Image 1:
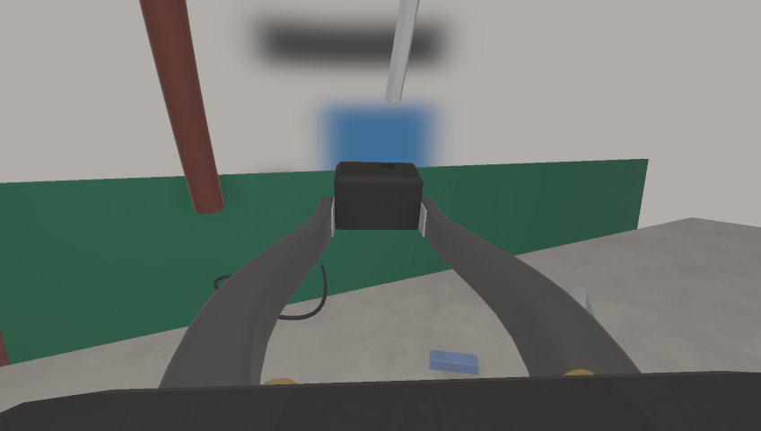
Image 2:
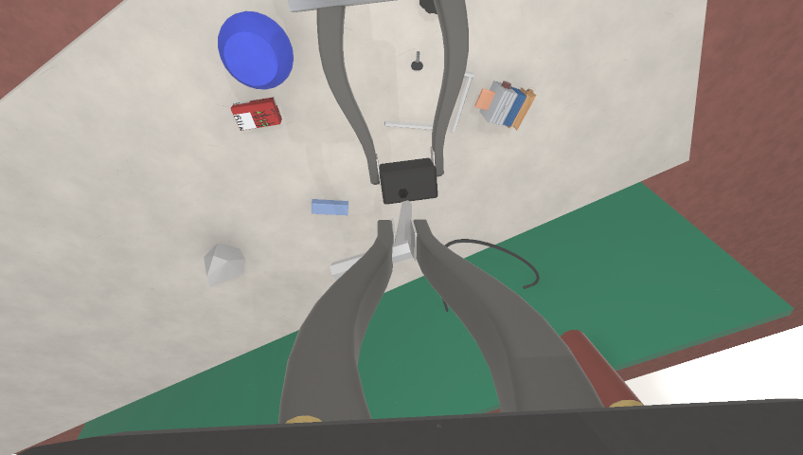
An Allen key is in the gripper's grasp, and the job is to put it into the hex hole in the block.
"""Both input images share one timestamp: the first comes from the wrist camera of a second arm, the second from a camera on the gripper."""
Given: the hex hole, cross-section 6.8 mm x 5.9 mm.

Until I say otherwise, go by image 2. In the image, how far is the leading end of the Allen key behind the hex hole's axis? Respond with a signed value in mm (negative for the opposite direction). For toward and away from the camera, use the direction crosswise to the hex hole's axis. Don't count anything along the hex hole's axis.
-2.6

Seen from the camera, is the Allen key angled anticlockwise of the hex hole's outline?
Yes

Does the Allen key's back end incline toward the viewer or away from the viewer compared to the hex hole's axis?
toward

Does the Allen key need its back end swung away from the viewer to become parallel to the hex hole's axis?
yes

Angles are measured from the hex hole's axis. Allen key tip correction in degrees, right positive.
-4

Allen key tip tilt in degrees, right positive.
4

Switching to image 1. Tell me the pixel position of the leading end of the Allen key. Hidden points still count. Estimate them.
[392, 100]

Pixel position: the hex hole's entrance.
[388, 165]

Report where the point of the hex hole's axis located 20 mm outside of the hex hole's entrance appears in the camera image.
[390, 117]

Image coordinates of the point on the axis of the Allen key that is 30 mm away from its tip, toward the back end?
[408, 6]

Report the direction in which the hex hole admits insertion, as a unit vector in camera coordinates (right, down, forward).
[-0.04, 0.89, 0.46]

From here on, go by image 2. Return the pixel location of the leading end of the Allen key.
[406, 205]

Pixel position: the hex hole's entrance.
[403, 193]

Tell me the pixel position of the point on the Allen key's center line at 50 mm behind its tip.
[403, 232]

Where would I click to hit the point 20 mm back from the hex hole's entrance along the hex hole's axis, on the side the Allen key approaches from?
[406, 205]

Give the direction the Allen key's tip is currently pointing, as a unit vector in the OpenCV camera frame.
[0.04, -0.27, 0.96]

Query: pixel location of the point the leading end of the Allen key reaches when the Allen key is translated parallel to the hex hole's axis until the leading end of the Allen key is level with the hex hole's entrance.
[402, 189]

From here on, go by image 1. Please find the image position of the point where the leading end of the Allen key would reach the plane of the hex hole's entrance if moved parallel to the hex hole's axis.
[388, 168]
